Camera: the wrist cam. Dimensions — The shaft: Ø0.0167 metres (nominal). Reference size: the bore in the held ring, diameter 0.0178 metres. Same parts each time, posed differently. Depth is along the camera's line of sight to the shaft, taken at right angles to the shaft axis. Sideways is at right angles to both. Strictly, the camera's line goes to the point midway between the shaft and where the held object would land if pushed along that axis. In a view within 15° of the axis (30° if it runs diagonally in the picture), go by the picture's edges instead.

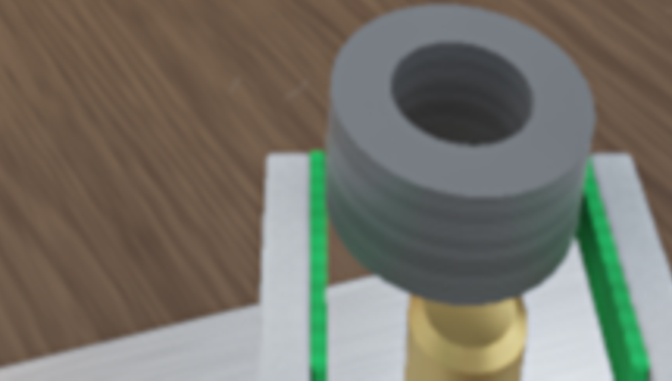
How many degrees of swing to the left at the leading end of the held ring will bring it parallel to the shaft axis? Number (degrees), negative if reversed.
-2
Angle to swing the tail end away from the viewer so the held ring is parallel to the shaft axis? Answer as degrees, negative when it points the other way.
-4
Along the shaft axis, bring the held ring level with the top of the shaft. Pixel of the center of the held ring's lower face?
(441, 302)
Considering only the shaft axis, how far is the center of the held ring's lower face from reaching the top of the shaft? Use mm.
21.1 mm

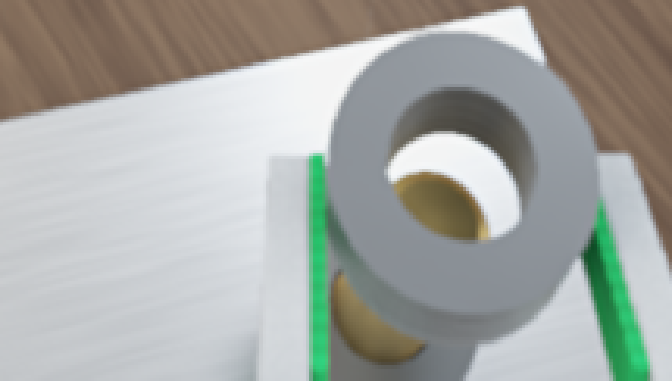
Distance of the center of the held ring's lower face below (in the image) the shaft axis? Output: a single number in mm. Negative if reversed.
0.0
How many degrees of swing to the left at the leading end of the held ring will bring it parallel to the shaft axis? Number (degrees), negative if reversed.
6
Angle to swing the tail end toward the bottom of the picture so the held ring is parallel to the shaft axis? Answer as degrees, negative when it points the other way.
0
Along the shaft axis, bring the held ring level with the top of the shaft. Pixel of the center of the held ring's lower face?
(434, 228)
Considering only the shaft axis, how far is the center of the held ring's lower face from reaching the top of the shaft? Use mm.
10.4 mm

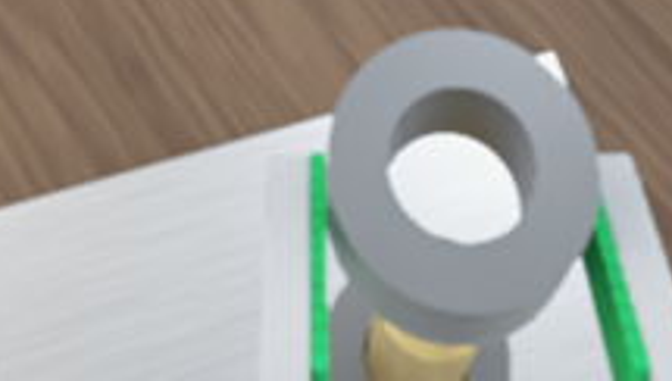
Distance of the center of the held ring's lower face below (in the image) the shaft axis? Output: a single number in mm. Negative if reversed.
-4.2
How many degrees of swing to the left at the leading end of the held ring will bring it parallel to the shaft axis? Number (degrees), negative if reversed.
0
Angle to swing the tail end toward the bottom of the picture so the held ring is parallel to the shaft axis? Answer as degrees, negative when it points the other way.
0
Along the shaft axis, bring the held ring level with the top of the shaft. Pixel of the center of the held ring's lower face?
(433, 260)
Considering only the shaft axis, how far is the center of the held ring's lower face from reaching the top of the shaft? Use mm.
Unclear when looking along the axis: about 14 to 35 mm. A look from the side would help.

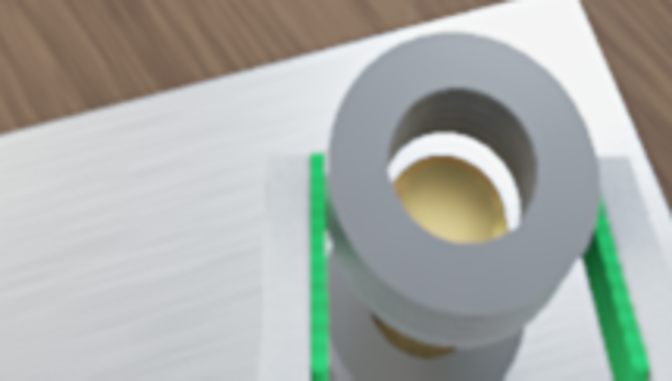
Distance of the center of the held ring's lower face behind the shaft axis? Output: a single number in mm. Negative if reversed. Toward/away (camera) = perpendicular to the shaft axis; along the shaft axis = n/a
0.2
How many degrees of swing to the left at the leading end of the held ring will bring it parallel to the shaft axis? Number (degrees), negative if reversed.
0
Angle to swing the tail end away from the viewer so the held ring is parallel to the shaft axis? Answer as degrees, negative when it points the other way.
0
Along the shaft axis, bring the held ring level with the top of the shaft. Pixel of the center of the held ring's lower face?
(447, 211)
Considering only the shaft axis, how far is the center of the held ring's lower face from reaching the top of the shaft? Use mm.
2.6 mm
